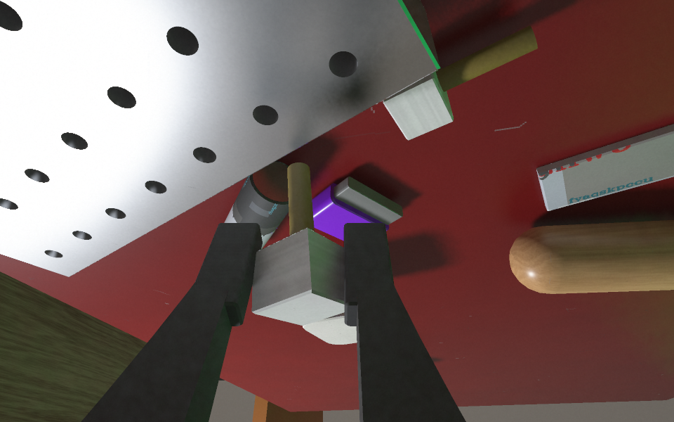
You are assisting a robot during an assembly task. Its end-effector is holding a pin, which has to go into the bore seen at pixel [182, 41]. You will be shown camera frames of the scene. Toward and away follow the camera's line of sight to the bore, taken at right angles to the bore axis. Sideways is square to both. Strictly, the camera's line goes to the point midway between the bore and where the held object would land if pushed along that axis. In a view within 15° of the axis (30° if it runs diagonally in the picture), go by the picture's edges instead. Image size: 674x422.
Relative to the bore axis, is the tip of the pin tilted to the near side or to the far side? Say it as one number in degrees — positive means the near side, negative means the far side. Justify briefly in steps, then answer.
Tip at (298, 169)
30 mm back along its center line: (304, 267)
If it were straight, that would be at (290, 264)
The difference has a component of 1.4 px to the far side
At about 2.13 px/mm, that's 1.4 / 2.13 = 0.7 mm
Its rear end leans asin(0.7 / 30) = 1° that way, so its tip points to the near side
=> 1
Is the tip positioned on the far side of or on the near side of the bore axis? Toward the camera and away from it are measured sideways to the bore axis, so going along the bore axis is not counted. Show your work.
Tip at (298, 169), bore at (182, 41)
Gap along the axis ≈ 4.5 mm
Pushed straight in, it lands at (299, 158)
Its miss has a component of 78.9 px to the far side
Scale that way ≈ 3.08 px/mm
Offset = 78.9 / 3.08 = 25.6 mm
=> Far side
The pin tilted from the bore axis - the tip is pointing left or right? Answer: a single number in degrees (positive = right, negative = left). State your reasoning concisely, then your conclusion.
Tip at (298, 169)
30 mm back along its center line: (304, 267)
If it were straight, that would be at (290, 264)
The difference has a component of 14.8 px right
At about 4.12 px/mm, that's 14.8 / 4.12 = 3.6 mm
Its rear end leans asin(3.6 / 30) = 7° that way, so its tip points left
=> -7
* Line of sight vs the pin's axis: 51°
